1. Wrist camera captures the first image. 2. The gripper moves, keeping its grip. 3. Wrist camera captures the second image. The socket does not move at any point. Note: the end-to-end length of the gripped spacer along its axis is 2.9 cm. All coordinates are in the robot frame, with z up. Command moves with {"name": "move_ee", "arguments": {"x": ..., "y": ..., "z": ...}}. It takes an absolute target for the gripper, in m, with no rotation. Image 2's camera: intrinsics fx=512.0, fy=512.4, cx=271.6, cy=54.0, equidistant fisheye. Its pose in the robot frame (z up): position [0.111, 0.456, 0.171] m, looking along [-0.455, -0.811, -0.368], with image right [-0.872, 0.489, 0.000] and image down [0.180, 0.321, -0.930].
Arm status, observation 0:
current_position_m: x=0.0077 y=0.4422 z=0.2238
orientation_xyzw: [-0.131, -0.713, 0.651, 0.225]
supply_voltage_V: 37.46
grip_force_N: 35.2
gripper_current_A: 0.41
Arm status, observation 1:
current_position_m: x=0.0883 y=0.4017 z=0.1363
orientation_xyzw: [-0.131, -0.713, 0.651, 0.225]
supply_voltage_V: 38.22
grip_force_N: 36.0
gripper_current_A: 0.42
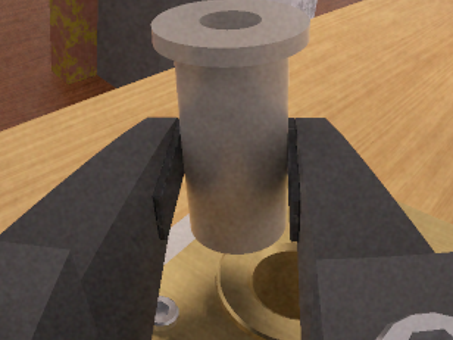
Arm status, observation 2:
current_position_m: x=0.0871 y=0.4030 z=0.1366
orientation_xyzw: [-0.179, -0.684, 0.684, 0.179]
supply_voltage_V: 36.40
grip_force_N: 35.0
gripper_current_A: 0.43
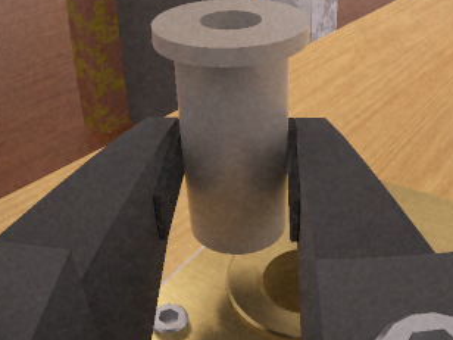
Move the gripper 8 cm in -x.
{"name": "move_ee", "arguments": {"x": 0.0071, "y": 0.4030, "z": 0.1366}}
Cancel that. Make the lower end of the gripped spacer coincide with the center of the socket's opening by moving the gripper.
{"name": "move_ee", "arguments": {"x": 0.0794, "y": 0.4094, "z": 0.1280}}
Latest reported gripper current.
0.43 A
